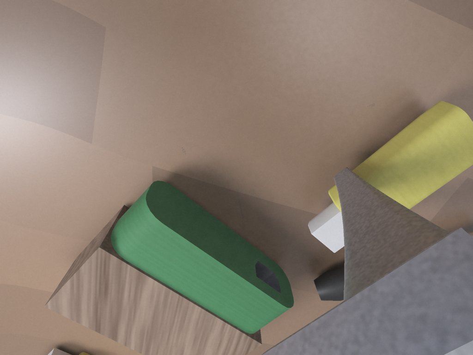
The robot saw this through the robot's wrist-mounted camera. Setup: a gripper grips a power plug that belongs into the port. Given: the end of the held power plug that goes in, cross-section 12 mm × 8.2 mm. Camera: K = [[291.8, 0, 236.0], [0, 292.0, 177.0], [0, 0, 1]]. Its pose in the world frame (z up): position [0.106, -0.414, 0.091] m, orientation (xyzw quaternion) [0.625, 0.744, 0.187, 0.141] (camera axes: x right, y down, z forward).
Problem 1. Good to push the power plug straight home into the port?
Yes. It's lined up and straight, so push it straight in.
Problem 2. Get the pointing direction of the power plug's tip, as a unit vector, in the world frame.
[0.84, -0.54, -0.01]
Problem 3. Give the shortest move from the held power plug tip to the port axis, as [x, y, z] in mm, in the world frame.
[0.1, 0.1, 0.0]
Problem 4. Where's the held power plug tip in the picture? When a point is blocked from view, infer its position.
(319, 235)
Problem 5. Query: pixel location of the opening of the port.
(267, 275)
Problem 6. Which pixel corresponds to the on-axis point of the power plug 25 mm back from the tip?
(381, 188)
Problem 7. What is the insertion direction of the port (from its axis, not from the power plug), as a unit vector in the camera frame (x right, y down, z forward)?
[-0.69, 0.65, 0.32]
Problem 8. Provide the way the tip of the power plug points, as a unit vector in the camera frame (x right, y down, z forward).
[-0.68, 0.65, 0.33]
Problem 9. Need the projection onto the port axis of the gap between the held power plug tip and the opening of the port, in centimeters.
2.46 cm
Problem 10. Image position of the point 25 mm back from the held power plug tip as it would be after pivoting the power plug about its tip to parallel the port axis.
(381, 188)
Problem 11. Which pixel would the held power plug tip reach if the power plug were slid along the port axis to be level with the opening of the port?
(267, 275)
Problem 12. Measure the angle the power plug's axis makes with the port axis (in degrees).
0.6 deg
